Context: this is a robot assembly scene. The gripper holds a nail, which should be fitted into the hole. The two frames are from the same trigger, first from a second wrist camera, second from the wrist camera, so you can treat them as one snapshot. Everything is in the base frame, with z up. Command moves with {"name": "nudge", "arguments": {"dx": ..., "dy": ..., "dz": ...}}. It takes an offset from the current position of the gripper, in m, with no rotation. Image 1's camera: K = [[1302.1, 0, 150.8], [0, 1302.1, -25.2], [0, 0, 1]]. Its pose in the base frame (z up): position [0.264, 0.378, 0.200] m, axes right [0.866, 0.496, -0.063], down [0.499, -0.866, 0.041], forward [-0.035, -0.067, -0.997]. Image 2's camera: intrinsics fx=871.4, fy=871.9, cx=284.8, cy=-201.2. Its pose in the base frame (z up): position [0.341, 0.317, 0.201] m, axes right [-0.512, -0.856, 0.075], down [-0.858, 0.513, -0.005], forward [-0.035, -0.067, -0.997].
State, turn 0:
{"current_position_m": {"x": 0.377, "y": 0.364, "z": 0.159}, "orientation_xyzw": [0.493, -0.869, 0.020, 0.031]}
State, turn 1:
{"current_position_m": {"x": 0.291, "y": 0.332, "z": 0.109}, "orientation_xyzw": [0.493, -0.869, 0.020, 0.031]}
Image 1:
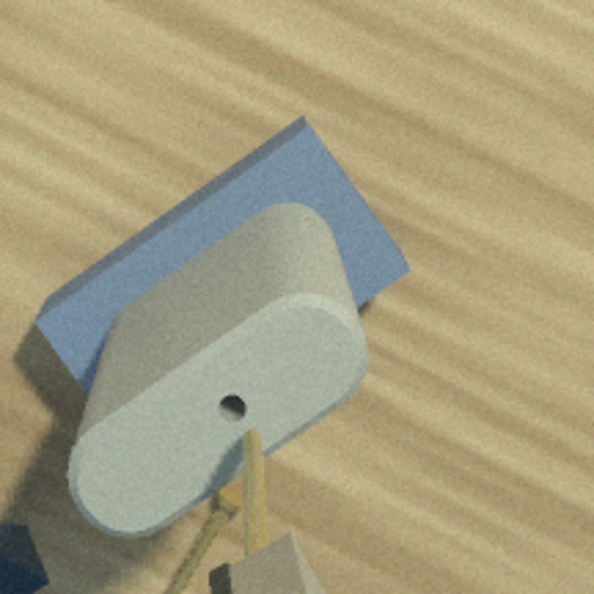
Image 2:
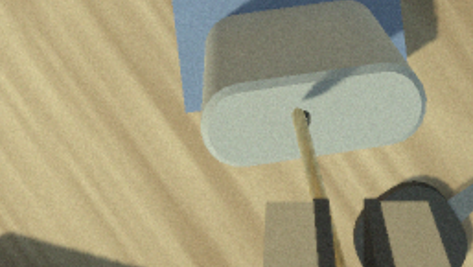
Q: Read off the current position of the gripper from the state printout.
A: {"x": 0.291, "y": 0.332, "z": 0.109}
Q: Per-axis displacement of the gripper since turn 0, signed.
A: {"x": -0.086, "y": -0.032, "z": -0.050}
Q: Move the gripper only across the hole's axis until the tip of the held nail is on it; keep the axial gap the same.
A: {"name": "nudge", "arguments": {"dx": -0.003, "dy": 0.000, "dz": 0.000}}
